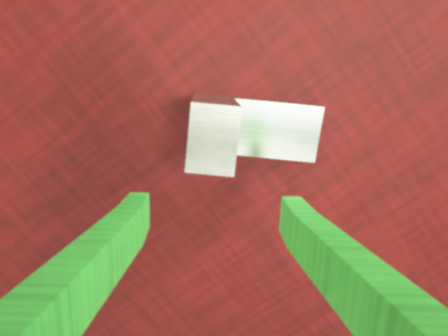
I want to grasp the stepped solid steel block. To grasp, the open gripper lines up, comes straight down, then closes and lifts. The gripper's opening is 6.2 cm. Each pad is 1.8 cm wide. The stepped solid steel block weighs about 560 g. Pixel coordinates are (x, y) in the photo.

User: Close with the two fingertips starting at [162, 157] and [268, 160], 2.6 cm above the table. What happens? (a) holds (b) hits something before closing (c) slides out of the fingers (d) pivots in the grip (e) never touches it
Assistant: a
